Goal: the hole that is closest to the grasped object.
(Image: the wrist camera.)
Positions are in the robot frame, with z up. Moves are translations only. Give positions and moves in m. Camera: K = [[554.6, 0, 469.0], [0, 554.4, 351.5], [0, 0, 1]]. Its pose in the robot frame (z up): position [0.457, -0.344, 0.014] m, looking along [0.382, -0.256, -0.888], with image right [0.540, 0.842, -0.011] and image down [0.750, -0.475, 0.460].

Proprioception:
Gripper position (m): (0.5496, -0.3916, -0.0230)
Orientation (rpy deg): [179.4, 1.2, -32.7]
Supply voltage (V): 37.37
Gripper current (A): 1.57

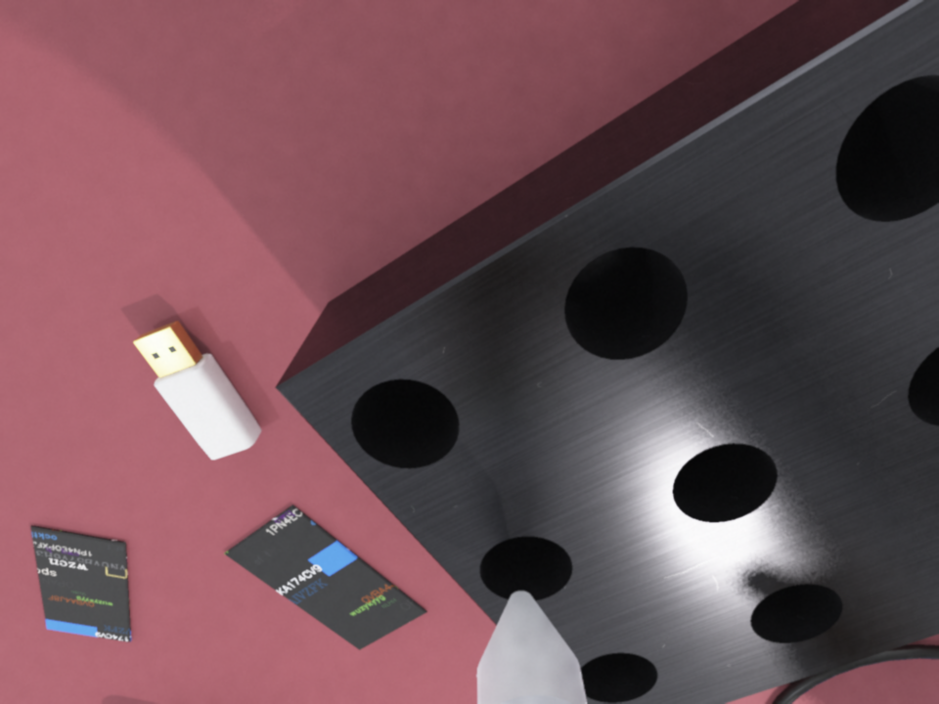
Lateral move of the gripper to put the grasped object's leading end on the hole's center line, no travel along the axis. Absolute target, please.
(0.5481, -0.3888, -0.0230)
